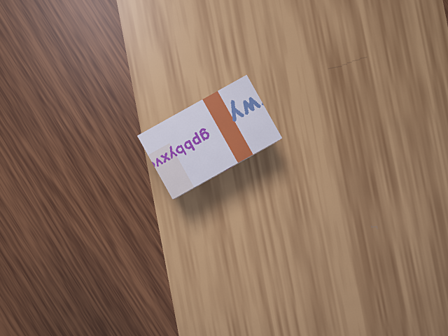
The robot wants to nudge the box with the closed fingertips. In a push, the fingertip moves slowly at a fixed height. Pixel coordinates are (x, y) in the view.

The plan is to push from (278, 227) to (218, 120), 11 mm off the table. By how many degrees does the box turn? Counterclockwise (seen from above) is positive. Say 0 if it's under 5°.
41

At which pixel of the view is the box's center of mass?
(209, 139)

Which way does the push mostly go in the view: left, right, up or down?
up
